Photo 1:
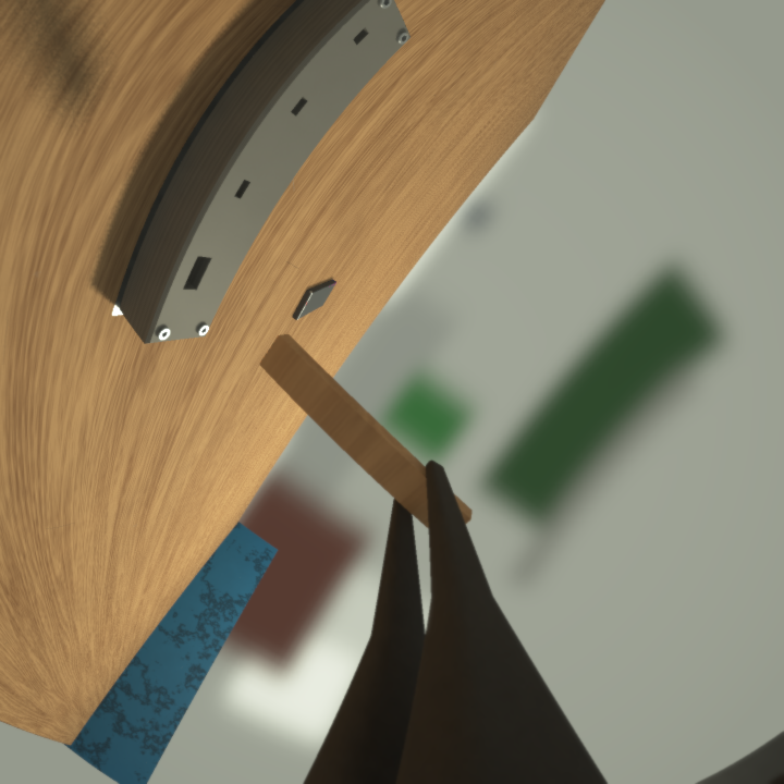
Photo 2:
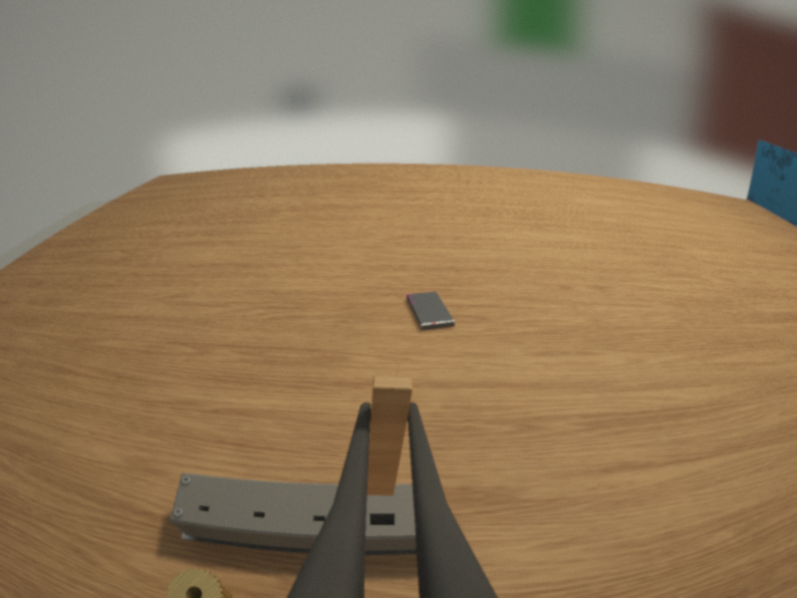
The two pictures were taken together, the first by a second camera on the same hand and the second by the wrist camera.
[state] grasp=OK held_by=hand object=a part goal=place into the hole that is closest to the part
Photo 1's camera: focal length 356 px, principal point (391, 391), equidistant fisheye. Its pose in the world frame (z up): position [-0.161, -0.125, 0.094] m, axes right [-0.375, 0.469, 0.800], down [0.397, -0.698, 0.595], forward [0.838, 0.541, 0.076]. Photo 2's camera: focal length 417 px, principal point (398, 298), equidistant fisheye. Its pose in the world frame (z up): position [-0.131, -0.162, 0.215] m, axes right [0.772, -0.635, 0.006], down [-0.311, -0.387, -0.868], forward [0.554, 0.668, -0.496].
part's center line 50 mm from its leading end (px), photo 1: (400, 474)
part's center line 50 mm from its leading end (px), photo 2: (387, 425)
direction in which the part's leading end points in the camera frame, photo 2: [-0.08, 0.78, 0.62]
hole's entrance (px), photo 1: (197, 273)

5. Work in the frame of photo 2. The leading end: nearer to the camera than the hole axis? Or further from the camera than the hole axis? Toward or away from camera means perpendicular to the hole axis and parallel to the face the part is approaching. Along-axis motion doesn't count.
nearer

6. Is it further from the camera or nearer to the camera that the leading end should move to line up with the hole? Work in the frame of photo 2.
further
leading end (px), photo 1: (272, 348)

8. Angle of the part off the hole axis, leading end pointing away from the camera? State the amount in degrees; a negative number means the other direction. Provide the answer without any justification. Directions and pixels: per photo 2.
-1
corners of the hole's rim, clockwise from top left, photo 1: (198, 256), (211, 258), (196, 289), (183, 289)
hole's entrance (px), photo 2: (382, 519)
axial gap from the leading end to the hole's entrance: 42.0 mm
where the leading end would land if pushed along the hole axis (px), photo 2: (382, 522)
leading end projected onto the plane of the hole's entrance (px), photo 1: (193, 273)
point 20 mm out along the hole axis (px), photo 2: (381, 505)

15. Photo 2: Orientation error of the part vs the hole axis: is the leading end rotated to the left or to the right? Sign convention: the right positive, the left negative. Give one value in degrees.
-4

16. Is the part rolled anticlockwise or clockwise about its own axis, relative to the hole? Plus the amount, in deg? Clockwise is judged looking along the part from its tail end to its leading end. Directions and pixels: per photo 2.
0 deg
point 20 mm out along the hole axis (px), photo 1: (230, 305)
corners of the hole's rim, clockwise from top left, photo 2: (369, 513), (394, 513), (394, 524), (369, 525)
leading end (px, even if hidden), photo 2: (379, 490)

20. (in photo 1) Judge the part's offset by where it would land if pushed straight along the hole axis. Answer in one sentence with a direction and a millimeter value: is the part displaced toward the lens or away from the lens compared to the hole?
It is displaced 1.5 mm toward the lens.
